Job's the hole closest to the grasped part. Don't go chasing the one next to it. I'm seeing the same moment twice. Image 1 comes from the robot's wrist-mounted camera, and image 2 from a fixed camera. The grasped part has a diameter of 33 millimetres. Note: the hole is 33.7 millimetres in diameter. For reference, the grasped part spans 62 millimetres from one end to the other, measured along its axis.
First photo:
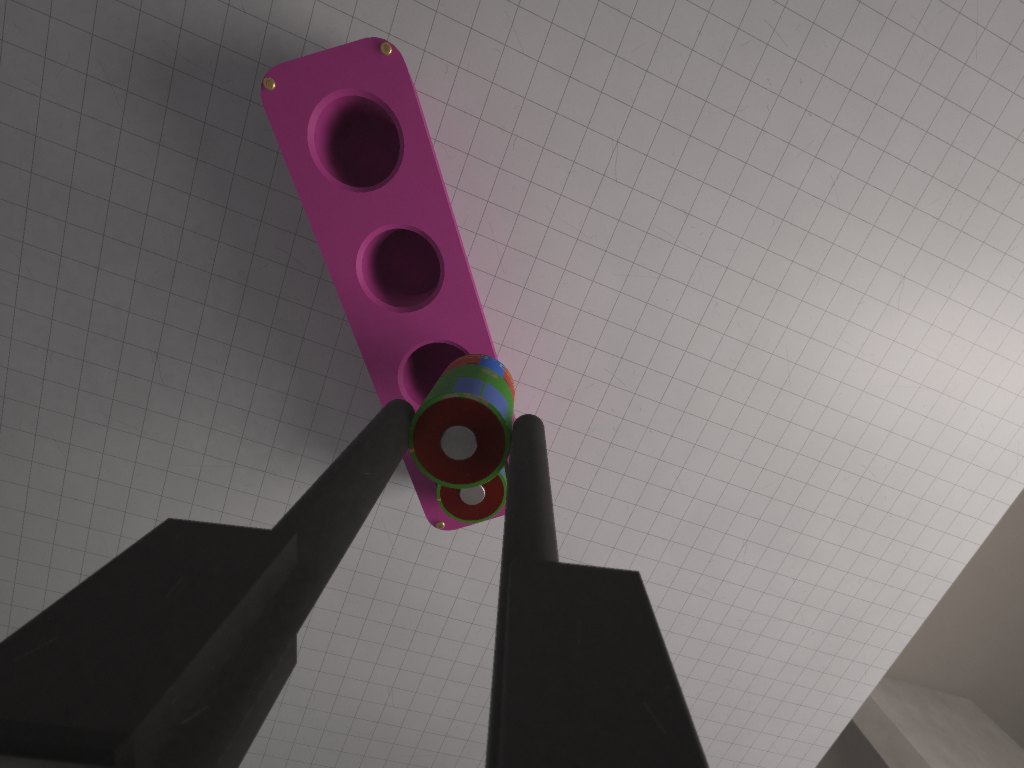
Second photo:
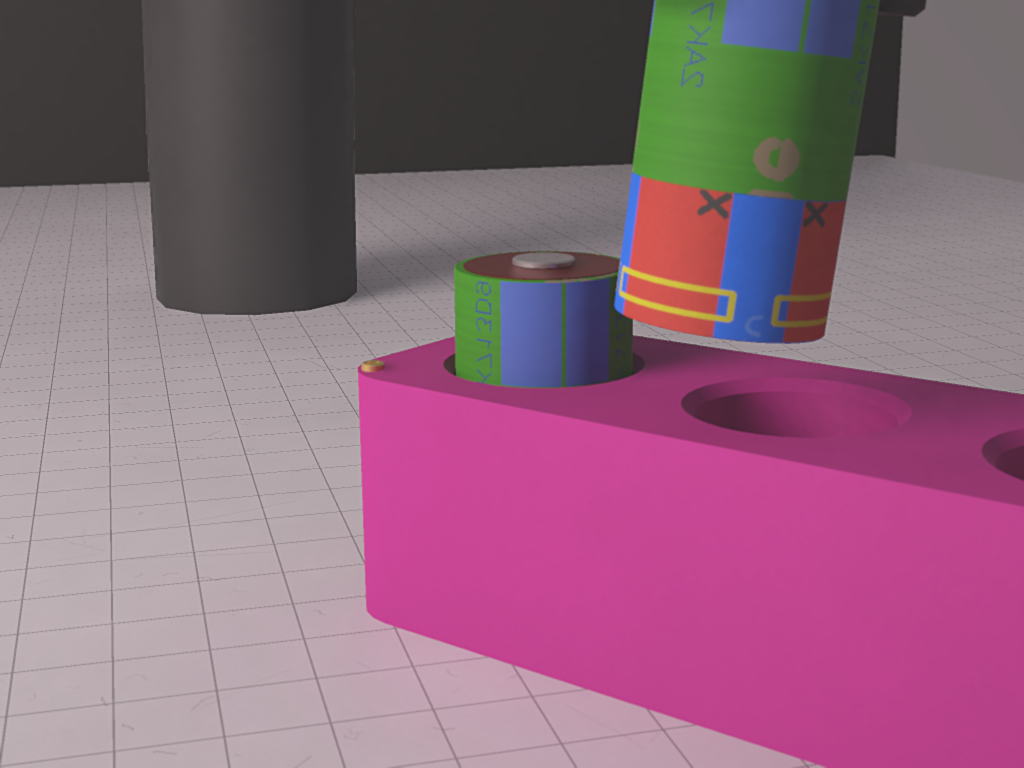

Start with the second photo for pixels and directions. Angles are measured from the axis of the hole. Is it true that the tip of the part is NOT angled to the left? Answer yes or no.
no
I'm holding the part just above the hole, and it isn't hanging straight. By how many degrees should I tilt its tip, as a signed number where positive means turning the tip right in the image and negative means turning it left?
7°
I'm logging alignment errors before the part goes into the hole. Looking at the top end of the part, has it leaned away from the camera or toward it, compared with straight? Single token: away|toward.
away
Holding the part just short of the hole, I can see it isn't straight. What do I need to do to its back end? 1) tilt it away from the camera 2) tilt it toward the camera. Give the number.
2
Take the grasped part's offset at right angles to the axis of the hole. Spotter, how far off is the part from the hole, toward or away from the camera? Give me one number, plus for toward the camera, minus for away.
+12.0 mm
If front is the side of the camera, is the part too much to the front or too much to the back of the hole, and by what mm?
Too much to the front, 12.0 mm.
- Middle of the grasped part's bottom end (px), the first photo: [477, 390]
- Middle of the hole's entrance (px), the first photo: [438, 378]
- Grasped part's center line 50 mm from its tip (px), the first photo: [463, 430]
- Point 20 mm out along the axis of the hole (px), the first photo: [436, 392]
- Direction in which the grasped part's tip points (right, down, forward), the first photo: [0.02, -0.25, 0.97]
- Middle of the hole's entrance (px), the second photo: [794, 405]
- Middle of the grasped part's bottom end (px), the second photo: [718, 321]
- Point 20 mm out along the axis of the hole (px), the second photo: [799, 287]
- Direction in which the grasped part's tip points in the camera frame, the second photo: [-0.11, 0.97, 0.23]
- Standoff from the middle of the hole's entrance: 16.5 mm
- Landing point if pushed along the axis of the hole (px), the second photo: [715, 422]
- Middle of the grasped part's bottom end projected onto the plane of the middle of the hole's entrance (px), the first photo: [476, 379]
